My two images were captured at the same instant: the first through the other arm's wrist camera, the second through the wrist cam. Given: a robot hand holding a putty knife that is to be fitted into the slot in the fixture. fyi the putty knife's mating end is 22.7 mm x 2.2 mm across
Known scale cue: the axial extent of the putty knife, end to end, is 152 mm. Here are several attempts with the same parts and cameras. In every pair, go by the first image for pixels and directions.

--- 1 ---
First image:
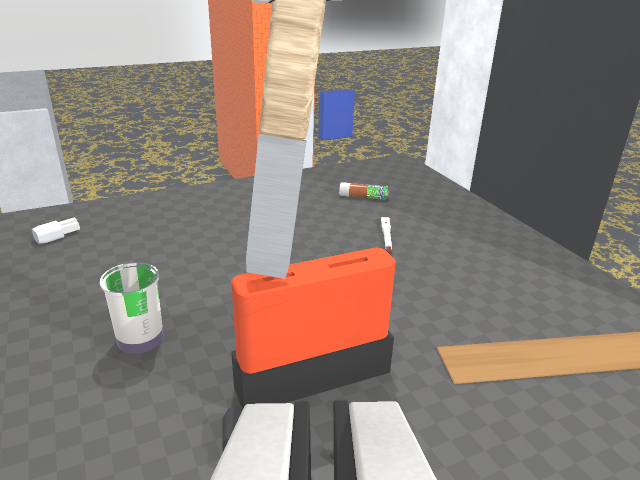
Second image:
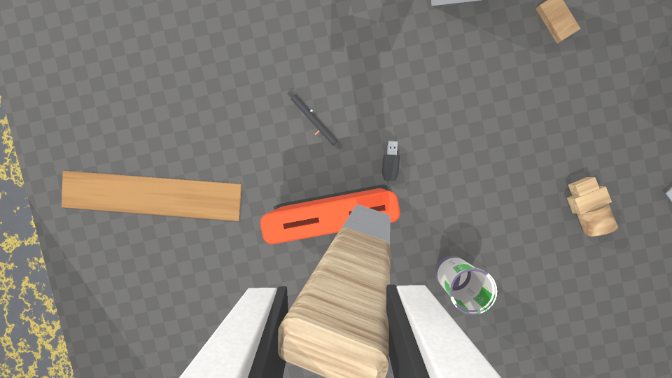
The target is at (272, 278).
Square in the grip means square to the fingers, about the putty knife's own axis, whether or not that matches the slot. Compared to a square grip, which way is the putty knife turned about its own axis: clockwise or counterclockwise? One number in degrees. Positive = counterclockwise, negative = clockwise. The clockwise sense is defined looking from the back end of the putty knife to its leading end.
-18

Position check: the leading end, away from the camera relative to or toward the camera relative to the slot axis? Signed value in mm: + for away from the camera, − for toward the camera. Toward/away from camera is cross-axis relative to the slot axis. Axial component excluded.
-1.2

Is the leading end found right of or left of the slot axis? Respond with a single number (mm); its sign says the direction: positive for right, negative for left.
-3.5

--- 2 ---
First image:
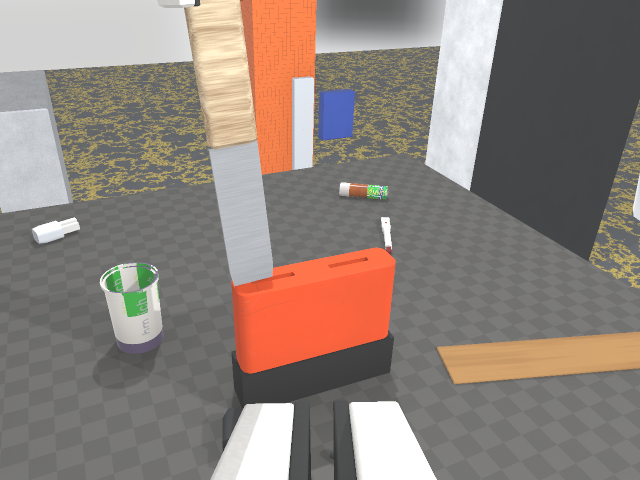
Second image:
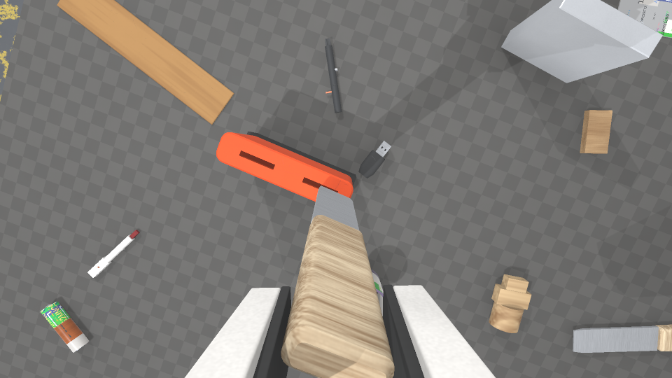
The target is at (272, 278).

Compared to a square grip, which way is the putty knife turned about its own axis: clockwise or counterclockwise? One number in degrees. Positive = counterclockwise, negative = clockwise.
-25

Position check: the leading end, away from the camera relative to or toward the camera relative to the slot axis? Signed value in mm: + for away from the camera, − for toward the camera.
-3.5

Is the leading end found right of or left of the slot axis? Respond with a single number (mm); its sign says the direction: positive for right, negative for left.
-10.2

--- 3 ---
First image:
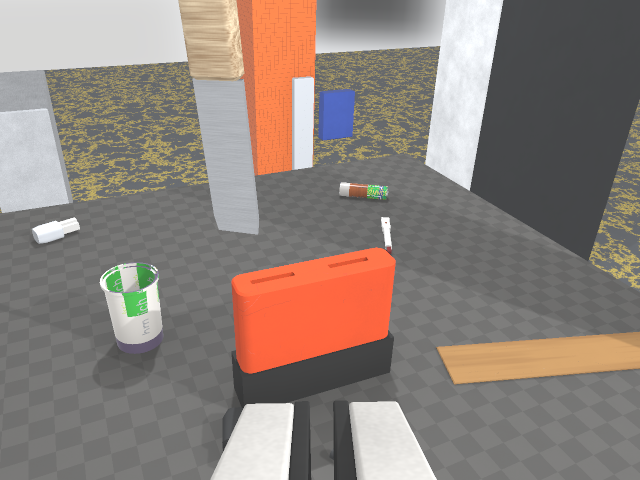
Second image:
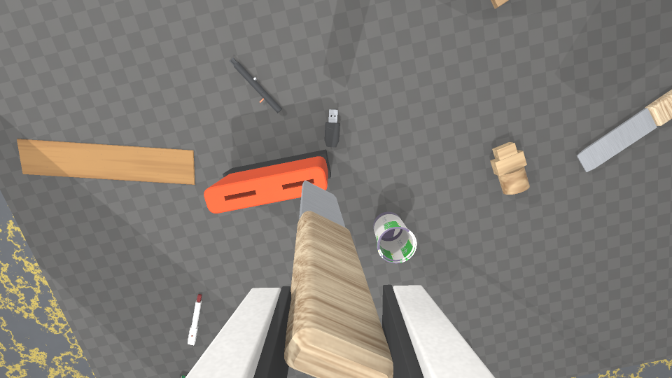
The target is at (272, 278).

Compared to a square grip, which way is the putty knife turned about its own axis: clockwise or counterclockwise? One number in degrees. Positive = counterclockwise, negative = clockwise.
-29

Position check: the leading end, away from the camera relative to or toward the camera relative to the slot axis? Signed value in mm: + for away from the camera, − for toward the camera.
-6.5

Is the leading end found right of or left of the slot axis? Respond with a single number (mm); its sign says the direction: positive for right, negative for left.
-16.5

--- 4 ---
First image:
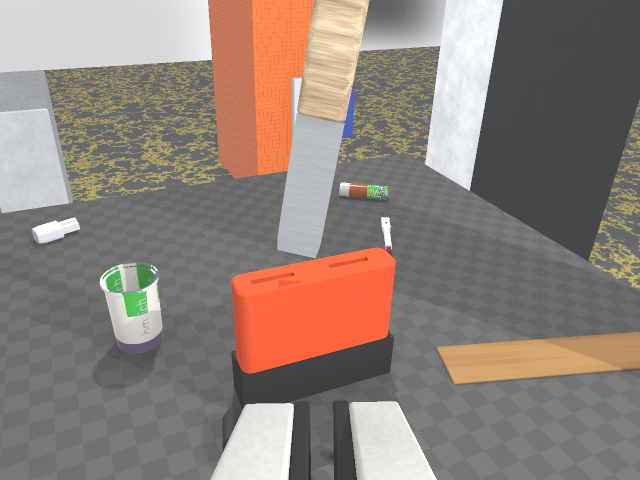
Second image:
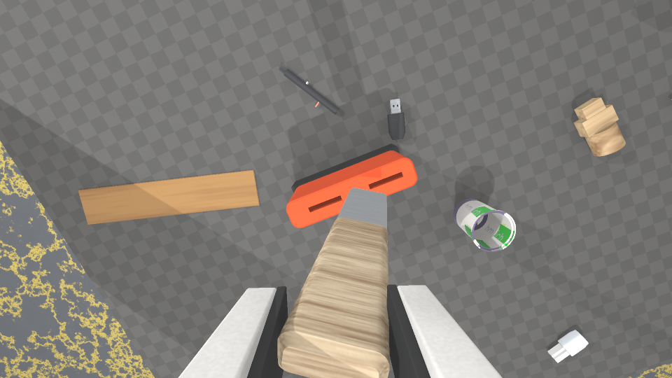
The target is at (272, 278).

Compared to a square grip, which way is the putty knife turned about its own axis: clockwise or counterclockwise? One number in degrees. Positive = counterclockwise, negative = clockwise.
-10

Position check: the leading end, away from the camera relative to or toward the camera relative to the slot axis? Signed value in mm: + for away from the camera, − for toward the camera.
+4.1

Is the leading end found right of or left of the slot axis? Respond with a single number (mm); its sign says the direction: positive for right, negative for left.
+12.8

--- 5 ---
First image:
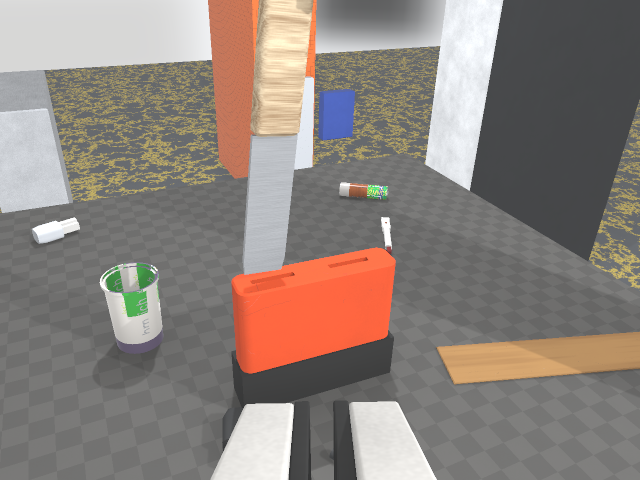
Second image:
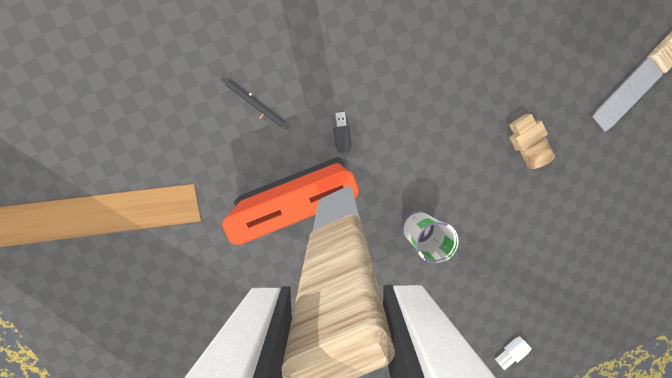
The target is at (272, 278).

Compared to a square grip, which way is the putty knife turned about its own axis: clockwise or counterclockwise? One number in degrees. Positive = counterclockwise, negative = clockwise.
+25

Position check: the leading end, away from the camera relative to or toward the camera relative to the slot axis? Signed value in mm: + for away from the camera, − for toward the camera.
-1.3

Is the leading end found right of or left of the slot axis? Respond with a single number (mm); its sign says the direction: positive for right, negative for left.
-5.2

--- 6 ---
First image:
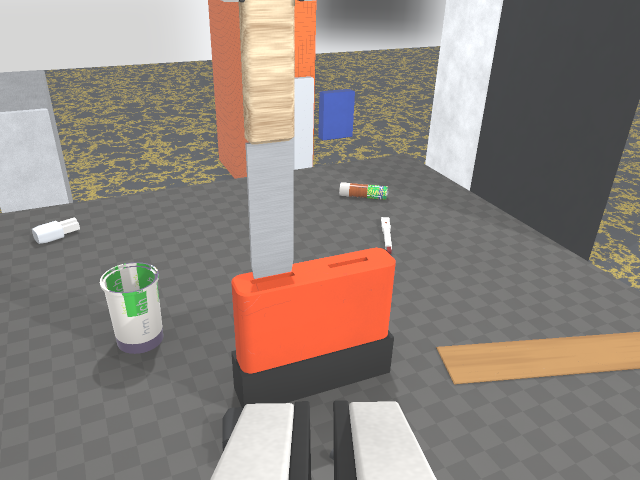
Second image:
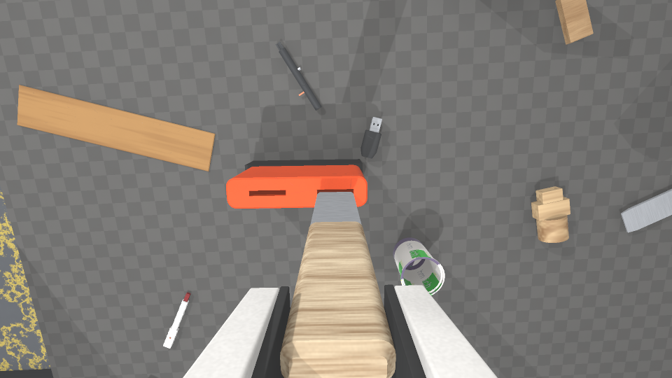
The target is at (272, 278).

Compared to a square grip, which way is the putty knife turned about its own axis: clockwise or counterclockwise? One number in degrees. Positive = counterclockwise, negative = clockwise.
0

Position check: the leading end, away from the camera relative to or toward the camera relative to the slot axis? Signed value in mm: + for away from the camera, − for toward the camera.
0.0

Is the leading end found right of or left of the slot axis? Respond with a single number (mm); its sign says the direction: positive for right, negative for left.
0.0
